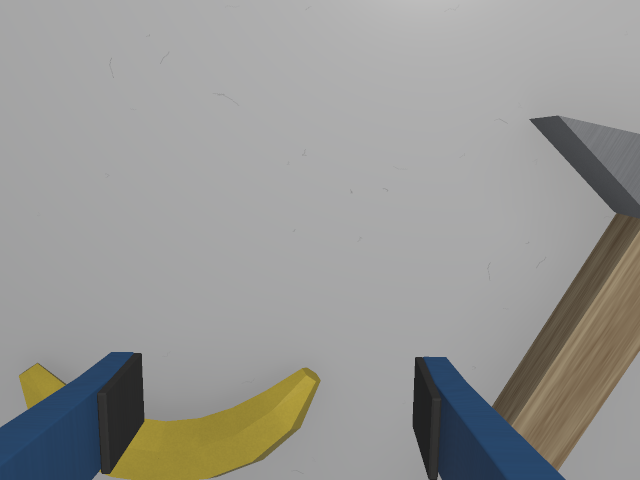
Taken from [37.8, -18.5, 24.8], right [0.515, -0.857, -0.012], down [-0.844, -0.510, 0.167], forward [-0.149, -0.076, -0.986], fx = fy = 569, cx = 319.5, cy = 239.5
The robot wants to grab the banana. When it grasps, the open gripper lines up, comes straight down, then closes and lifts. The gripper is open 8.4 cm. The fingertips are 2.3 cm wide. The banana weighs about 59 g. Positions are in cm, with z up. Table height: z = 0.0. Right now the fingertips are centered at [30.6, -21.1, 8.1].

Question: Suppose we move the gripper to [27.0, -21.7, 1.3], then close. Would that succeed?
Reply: No

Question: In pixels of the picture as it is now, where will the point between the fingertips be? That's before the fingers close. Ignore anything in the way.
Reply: [262, 394]

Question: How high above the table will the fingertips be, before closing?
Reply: 1.3 cm

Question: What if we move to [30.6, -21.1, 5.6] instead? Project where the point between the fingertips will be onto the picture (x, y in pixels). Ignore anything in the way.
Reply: [284, 358]

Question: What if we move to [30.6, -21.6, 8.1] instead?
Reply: [291, 396]

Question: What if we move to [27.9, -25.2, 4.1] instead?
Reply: [342, 453]

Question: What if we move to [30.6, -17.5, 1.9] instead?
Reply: [215, 282]

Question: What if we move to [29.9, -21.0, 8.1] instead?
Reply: [264, 403]

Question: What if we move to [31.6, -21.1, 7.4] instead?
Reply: [295, 355]
